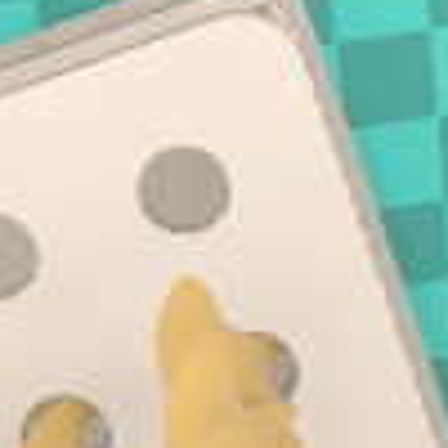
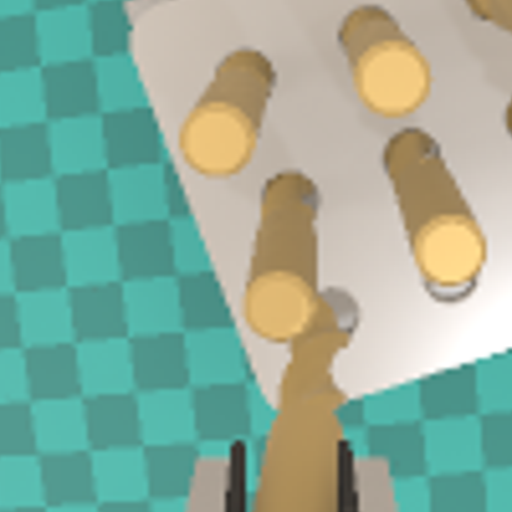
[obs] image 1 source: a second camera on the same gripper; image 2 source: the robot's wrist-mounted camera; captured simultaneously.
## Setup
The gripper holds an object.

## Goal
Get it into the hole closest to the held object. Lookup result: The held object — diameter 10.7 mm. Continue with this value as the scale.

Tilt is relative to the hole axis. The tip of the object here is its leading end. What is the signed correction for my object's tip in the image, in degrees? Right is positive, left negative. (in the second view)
-3°
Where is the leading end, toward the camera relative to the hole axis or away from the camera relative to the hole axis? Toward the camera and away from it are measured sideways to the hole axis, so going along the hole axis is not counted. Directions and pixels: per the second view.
Toward
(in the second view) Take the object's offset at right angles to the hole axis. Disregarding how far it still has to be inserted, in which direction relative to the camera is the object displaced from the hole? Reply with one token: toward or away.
toward
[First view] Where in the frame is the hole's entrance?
(184, 191)
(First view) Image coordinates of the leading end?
(200, 316)
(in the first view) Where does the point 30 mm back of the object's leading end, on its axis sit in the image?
(214, 410)
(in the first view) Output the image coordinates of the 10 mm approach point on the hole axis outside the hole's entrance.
(183, 211)
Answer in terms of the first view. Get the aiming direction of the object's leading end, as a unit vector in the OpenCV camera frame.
[-0.01, -0.28, 0.96]
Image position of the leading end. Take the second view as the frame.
(323, 320)
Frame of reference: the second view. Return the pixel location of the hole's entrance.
(331, 315)
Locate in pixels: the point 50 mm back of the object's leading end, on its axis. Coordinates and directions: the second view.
(307, 431)
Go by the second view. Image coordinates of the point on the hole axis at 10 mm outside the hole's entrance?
(332, 331)
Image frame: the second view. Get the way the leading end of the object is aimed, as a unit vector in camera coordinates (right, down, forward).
[0.14, -0.27, 0.95]
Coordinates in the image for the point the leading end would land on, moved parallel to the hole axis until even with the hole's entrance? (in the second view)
(322, 278)
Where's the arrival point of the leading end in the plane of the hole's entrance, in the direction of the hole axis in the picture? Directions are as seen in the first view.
(199, 252)
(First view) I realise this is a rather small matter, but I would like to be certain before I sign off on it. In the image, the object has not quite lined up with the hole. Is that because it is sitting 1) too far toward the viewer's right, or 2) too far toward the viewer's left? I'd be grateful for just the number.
1
